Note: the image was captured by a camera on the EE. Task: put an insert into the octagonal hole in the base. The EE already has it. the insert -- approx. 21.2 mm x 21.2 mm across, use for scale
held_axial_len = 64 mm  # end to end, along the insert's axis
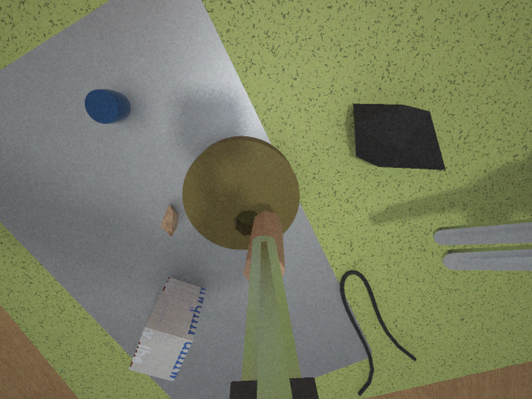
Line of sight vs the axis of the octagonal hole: 26 deg
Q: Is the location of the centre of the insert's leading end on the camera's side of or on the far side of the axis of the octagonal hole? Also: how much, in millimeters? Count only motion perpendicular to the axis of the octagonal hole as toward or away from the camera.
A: Camera's side, 14.1 mm
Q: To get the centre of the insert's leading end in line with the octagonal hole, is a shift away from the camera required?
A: Yes
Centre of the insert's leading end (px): (267, 224)
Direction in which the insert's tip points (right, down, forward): [0.03, -0.30, 0.95]
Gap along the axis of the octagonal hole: 30.7 mm
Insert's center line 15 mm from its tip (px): (266, 232)
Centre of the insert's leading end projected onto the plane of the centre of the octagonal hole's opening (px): (265, 209)
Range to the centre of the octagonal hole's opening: 24.1 cm
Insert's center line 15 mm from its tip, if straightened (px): (268, 234)
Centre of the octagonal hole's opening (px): (248, 223)
